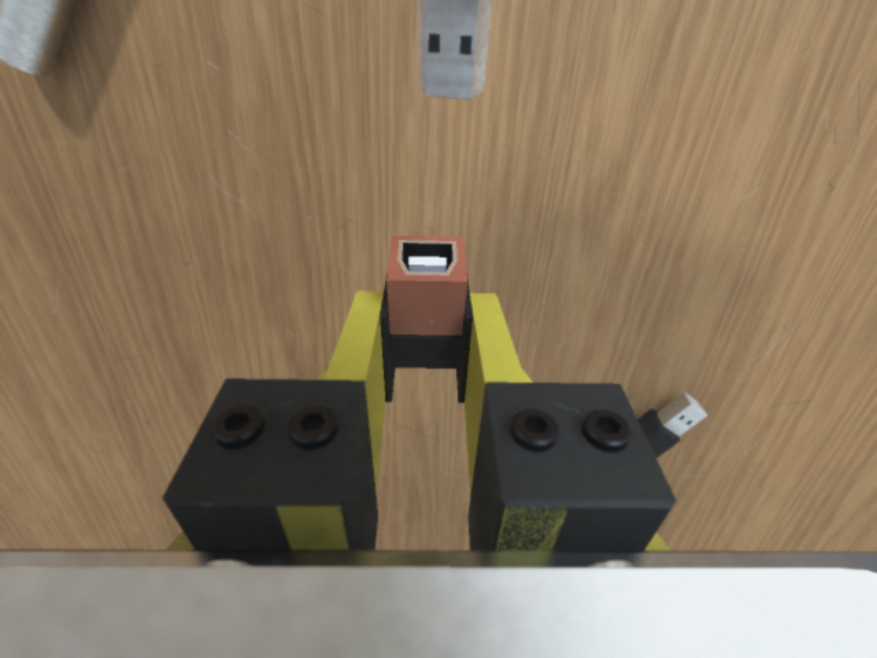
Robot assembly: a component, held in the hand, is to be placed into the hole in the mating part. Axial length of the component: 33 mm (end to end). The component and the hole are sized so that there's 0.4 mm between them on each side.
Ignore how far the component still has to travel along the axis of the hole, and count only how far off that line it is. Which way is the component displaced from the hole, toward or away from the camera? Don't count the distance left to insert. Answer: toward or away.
toward
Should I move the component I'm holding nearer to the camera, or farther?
I should move it farther.
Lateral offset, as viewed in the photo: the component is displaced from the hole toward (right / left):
Right
